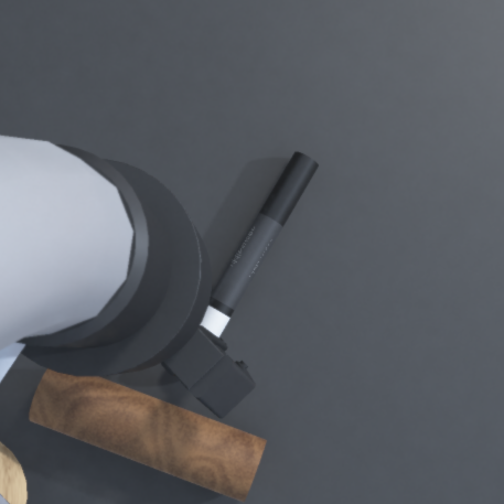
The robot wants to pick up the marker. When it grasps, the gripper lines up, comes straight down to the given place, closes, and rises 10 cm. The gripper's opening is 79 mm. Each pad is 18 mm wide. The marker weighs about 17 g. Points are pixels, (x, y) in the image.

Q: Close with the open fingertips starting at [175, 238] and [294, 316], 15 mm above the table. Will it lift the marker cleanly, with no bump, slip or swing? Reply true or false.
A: false
